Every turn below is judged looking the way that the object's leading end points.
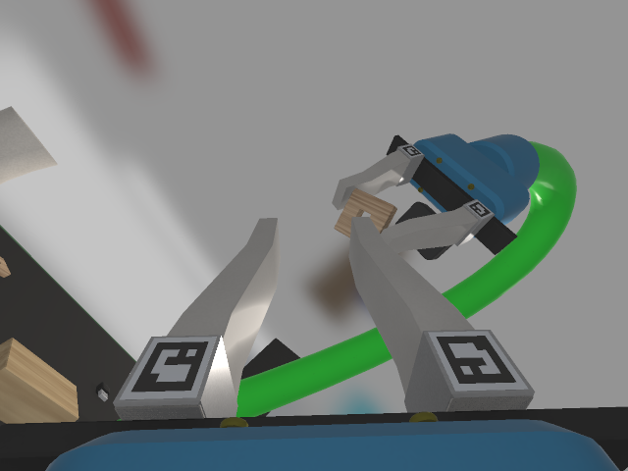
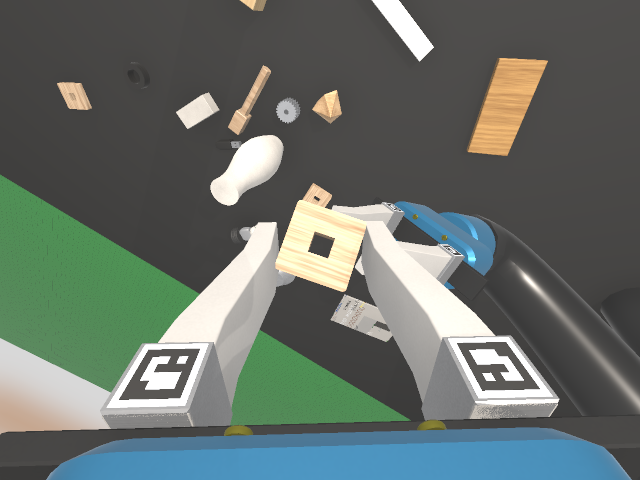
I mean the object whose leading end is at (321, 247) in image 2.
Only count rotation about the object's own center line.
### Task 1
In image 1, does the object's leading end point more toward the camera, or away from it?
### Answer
toward
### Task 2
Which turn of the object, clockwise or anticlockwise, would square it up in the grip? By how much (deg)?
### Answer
20° anticlockwise
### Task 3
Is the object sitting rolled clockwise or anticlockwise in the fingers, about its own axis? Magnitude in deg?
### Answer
20° clockwise
